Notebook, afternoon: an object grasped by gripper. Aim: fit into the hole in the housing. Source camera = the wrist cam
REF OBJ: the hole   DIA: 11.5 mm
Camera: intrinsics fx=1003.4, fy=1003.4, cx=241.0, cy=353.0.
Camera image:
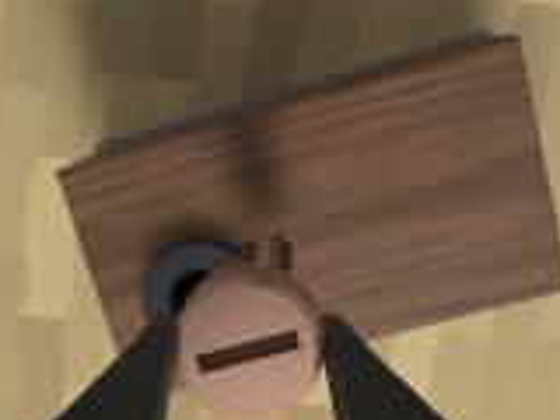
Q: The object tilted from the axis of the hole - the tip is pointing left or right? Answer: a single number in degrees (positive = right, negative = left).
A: 0
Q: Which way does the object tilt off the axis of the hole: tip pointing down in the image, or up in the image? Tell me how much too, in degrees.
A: 0°
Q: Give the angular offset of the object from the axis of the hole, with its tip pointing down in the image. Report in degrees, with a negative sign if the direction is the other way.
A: 0
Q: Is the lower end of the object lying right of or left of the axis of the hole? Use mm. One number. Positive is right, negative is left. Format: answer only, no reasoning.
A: 12.8
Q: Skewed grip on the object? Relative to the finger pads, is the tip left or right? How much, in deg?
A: right, 4°
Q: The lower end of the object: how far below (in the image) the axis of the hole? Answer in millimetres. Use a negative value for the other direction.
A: -8.7
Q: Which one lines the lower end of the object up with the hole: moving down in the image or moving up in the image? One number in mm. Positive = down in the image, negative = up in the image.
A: 8.7
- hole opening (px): (199, 300)
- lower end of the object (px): (268, 260)
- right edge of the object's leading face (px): (296, 261)
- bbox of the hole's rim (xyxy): [169, 270, 230, 330]
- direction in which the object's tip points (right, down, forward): [0.07, -0.30, 0.95]
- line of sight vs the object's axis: 12°
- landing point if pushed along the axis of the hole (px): (270, 254)
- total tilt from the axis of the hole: 0°
